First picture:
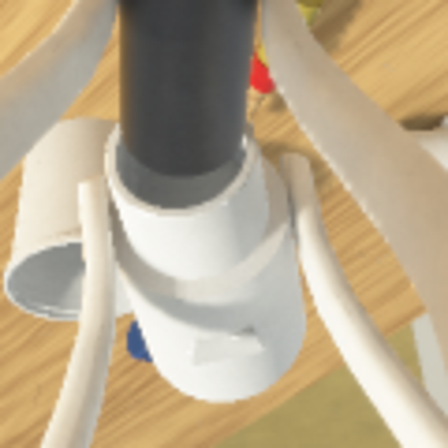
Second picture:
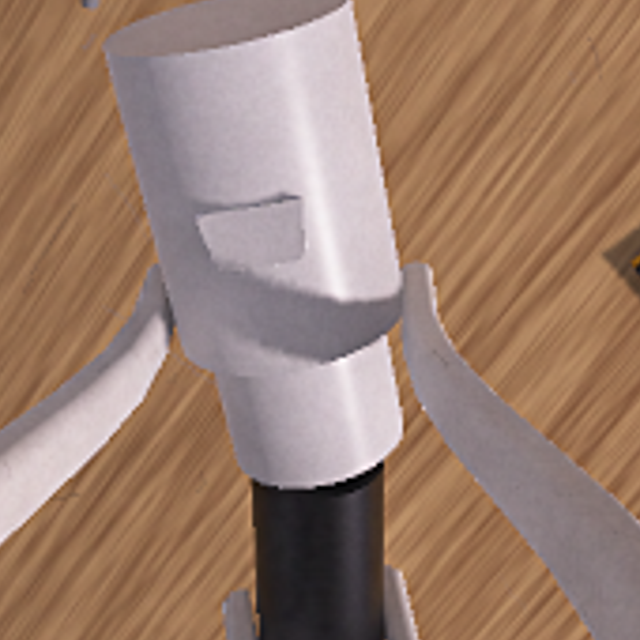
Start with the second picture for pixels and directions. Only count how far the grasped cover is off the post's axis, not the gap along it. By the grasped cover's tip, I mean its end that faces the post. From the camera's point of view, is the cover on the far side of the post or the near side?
The near side
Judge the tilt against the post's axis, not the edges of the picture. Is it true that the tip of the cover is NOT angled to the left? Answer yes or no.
yes
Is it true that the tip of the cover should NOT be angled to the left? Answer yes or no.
no
